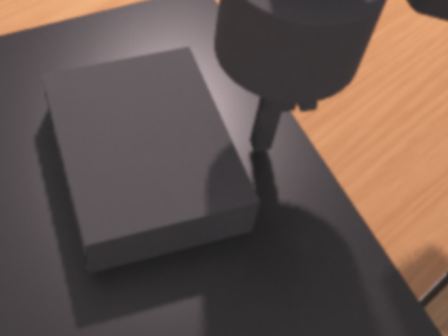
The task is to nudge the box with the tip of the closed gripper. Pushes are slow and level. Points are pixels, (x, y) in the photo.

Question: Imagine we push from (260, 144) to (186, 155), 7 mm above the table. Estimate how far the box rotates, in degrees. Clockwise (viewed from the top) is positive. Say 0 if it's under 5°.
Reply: 0

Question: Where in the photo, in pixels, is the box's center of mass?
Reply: (143, 150)

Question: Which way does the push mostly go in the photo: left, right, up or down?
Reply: left
